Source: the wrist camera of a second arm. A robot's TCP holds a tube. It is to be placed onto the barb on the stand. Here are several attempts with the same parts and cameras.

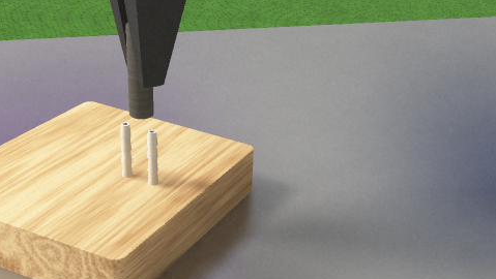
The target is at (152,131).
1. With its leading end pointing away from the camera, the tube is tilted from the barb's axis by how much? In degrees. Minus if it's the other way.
0.0
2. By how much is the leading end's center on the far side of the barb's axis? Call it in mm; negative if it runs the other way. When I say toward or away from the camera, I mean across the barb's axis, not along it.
-3.9

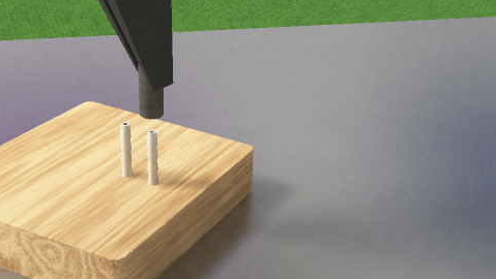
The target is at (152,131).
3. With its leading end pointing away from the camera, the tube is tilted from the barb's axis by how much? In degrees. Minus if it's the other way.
1.1
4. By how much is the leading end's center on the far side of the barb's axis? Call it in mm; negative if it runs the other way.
-1.8
